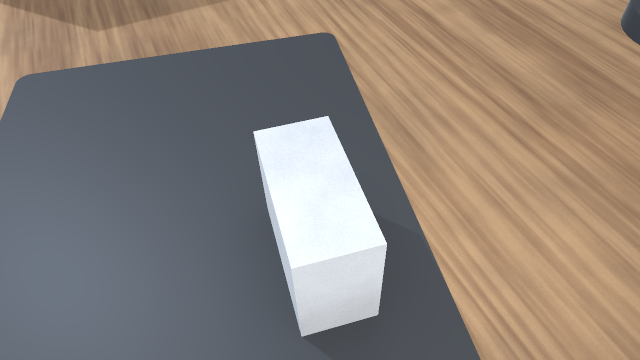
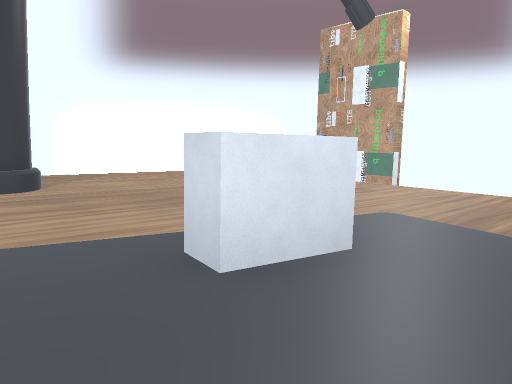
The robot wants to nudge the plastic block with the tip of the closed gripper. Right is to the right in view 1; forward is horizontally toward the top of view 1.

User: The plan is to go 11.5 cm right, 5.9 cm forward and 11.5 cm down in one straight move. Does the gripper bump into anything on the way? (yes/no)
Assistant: no
